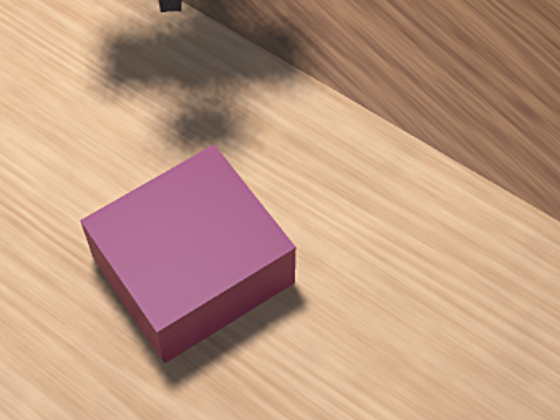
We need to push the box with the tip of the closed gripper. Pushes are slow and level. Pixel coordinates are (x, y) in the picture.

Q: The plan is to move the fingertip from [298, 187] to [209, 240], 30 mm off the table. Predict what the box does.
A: It slides along with almost no turn.
